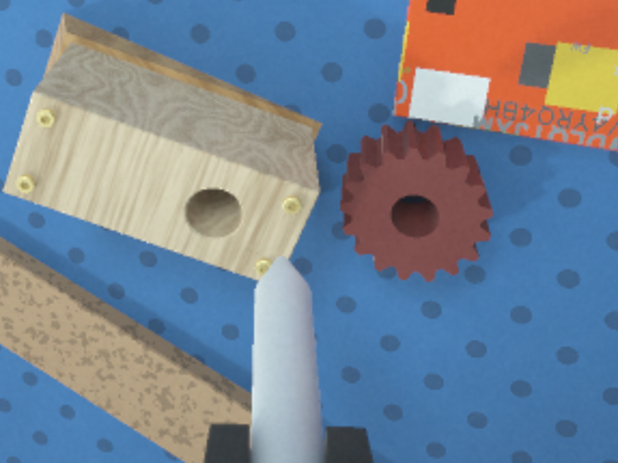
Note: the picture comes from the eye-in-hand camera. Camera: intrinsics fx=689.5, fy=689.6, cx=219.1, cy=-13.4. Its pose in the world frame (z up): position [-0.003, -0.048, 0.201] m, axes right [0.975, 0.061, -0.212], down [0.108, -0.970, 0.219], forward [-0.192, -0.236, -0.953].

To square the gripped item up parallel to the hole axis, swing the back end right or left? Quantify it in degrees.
0°
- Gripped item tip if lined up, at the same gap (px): [208, 255]
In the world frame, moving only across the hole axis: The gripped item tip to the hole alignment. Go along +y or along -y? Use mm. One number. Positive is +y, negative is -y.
-0.2
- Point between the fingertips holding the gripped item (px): [287, 460]
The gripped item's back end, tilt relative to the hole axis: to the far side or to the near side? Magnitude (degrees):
0°
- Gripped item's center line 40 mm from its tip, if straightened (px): [286, 403]
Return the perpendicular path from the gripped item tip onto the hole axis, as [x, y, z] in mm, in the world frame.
[-17.5, -0.2, 2.6]
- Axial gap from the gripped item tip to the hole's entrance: 16.8 mm
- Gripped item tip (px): [281, 261]
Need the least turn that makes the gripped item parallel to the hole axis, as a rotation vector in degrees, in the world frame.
[0, 0, 0]
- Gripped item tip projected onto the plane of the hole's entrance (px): [280, 219]
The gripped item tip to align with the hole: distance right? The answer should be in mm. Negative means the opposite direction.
-17.7
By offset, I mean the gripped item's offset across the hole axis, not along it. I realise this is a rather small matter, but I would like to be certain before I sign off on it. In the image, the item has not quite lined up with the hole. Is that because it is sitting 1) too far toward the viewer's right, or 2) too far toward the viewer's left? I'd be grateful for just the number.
1
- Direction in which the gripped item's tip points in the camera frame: [0.07, -0.27, 0.96]
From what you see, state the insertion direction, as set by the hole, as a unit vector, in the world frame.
[-0.15, 0.04, -0.99]
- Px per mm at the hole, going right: 3.8
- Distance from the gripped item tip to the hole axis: 17.7 mm
